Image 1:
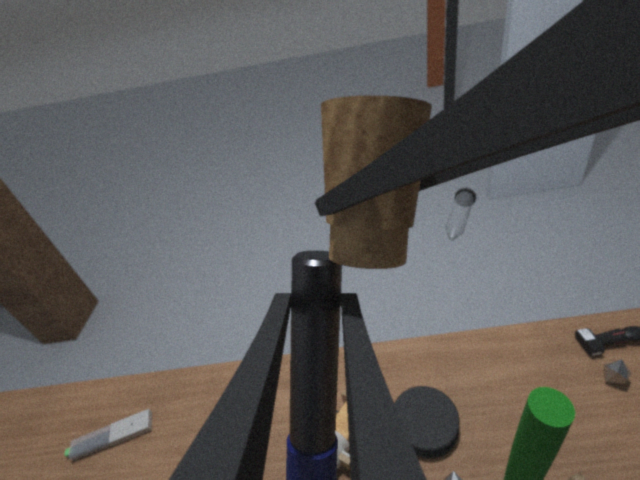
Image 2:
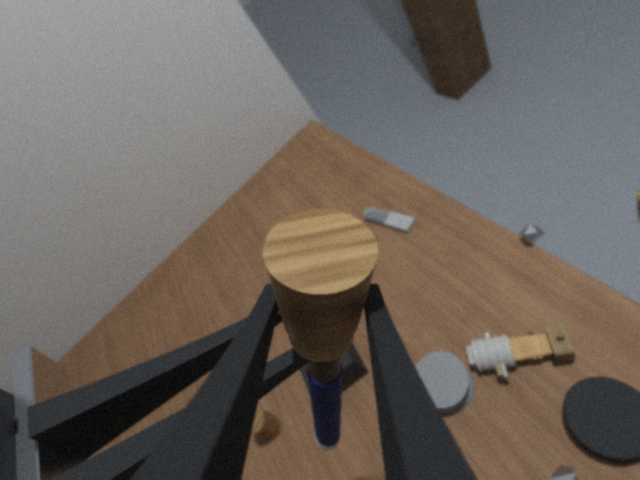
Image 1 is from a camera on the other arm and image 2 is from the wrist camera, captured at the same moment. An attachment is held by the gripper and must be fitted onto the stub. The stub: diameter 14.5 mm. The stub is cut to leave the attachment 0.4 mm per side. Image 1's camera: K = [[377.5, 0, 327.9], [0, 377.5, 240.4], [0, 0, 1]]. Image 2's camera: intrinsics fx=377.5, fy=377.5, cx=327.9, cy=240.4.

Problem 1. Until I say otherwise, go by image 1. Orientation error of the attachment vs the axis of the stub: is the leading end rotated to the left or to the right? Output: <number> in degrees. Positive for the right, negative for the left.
0
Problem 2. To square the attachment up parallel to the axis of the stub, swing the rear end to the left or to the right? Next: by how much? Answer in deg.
0°
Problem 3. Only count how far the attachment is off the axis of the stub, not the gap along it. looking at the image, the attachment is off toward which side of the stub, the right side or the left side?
the right side
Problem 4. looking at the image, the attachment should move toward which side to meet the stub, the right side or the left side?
the left side
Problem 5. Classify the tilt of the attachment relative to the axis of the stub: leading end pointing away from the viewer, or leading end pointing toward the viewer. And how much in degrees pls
toward, 1°
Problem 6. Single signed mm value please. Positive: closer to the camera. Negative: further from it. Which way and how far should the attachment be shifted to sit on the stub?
-7.2
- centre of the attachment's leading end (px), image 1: [367, 259]
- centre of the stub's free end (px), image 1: [317, 255]
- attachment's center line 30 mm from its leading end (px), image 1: [373, 142]
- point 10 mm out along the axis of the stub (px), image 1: [318, 220]
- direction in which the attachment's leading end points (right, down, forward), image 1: [-0.03, 0.98, 0.18]
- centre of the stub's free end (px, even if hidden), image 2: [320, 292]
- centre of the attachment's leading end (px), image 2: [321, 331]
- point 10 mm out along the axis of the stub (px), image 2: [319, 274]
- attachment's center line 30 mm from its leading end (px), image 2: [320, 270]
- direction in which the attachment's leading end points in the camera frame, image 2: [-0.01, 0.69, 0.72]
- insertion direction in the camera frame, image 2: [0.01, 0.68, 0.73]
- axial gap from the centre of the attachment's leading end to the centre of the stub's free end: 1.0 mm
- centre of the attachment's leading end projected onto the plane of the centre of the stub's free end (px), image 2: [321, 333]
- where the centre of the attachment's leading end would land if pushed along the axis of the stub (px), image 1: [367, 263]
